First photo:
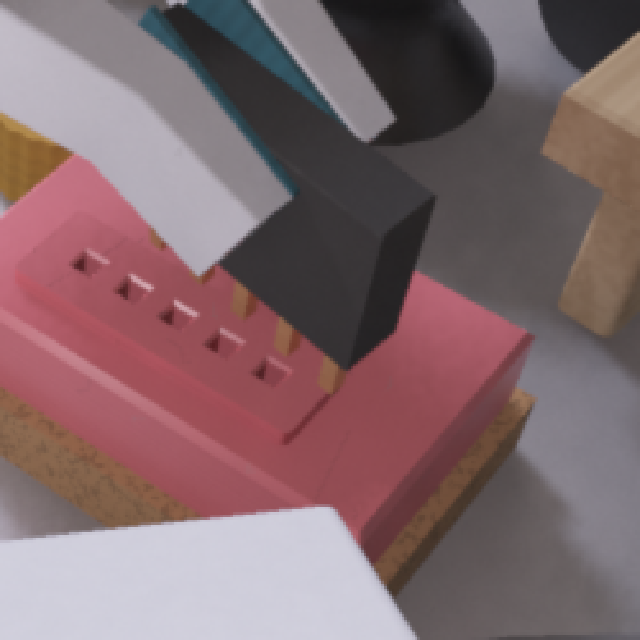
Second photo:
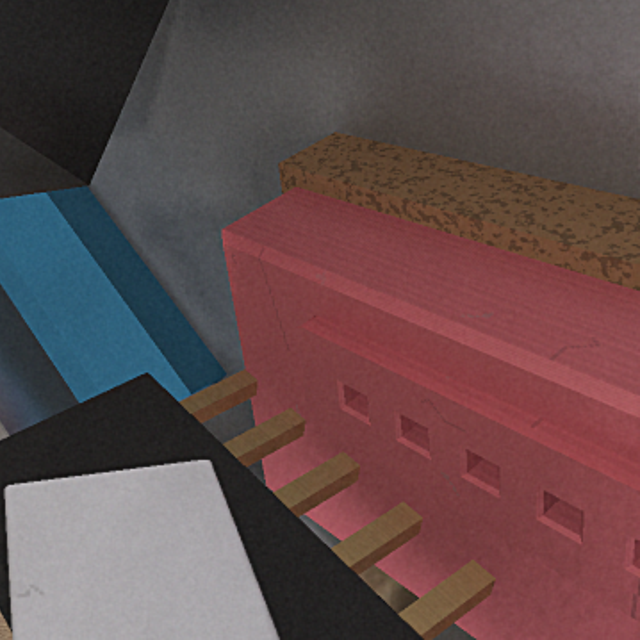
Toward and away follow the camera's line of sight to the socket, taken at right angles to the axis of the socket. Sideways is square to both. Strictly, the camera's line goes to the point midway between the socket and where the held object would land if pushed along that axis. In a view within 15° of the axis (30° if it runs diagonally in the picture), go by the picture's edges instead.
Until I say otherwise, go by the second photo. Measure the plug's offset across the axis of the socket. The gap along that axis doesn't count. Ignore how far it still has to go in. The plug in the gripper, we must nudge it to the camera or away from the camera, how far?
To the camera, 5.5 mm.
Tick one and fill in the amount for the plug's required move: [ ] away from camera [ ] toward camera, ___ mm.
Toward camera, 5.5 mm
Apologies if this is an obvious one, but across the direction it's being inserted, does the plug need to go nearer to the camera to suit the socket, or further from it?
nearer
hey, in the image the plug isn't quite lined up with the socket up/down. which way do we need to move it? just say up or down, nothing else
down
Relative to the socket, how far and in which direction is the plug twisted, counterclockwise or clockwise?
It's twisted 9° clockwise.
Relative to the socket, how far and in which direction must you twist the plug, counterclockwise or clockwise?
Twist it 9° counterclockwise.
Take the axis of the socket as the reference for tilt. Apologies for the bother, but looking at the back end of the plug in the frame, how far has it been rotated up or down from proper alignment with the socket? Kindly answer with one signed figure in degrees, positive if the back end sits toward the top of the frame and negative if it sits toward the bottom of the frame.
+6°
